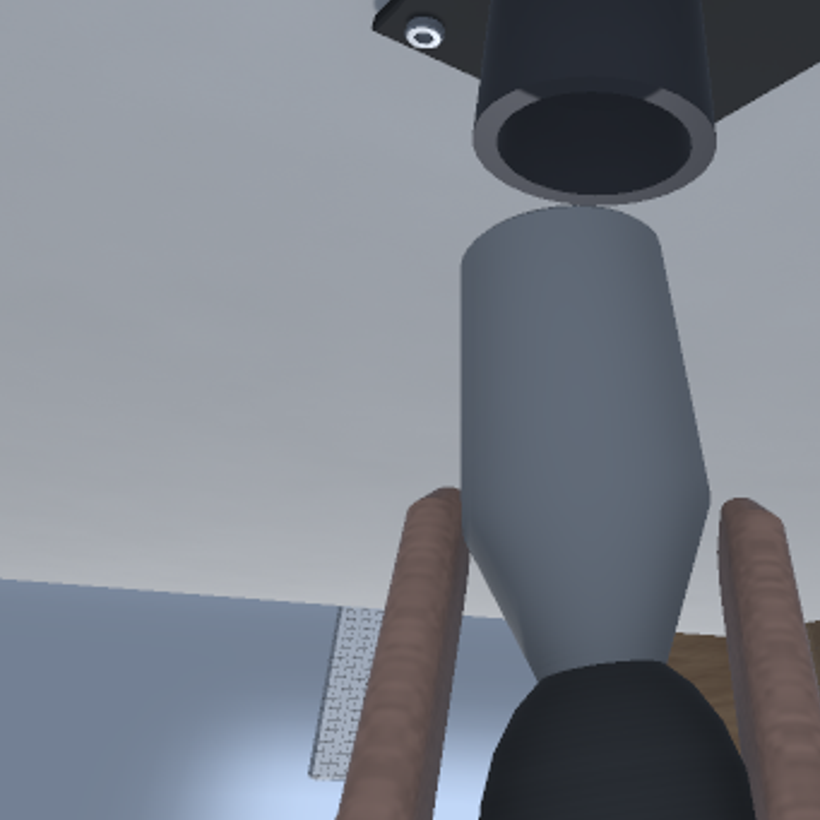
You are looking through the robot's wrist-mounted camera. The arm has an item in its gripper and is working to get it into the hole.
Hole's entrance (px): (593, 148)
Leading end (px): (561, 257)
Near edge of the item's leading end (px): (560, 205)
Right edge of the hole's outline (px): (691, 151)
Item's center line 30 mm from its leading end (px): (605, 698)

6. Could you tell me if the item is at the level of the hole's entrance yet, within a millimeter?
No
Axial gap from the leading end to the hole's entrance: 13.6 mm
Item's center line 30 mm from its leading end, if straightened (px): (543, 704)
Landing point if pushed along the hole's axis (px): (566, 129)

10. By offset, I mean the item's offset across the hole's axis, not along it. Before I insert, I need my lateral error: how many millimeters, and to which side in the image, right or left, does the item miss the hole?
3.0 mm, left

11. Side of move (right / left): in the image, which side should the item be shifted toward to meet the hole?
Right

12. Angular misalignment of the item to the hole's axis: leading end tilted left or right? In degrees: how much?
Left, 8°

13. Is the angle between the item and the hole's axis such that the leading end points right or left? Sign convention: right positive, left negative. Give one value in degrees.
-8

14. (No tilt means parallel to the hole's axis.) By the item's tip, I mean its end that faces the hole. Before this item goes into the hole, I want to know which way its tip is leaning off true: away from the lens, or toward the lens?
Away from the lens

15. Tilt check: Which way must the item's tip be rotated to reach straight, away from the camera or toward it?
The tip must be rotated 5° toward the camera.

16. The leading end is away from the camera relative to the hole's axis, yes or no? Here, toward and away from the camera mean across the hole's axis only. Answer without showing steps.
No

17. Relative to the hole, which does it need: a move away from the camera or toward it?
away
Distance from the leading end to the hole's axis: 4.7 mm
